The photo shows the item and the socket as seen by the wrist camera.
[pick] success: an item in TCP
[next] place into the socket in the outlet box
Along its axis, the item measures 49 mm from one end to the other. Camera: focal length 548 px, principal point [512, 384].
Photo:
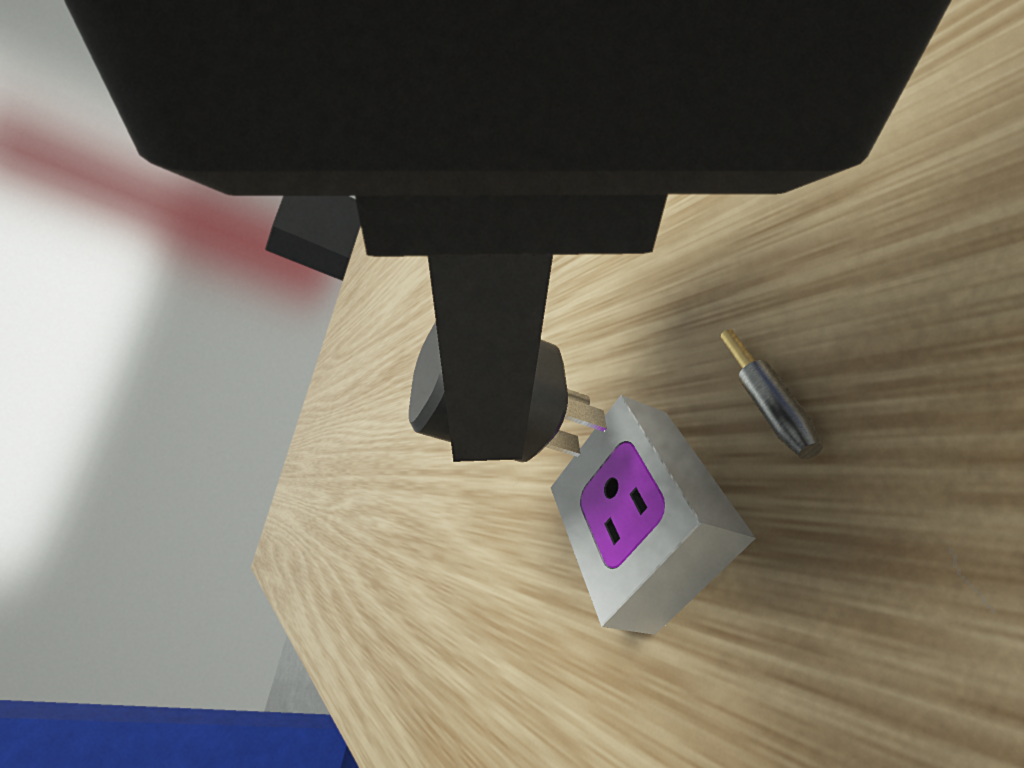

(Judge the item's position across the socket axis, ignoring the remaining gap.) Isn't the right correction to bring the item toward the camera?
Yes

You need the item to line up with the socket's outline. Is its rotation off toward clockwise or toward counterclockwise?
It's off toward clockwise.

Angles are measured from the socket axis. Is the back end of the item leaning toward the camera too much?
No

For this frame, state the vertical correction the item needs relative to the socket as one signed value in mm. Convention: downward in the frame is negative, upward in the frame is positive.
-19.9 mm

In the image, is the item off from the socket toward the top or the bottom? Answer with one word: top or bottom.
top

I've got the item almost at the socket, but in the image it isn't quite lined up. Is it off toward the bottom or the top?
top
